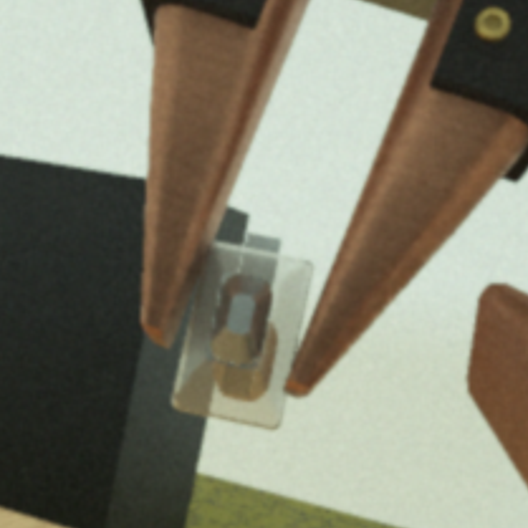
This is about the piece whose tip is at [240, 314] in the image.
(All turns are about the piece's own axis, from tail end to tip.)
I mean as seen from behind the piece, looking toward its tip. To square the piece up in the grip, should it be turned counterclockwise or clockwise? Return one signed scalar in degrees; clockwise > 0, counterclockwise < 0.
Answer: -10
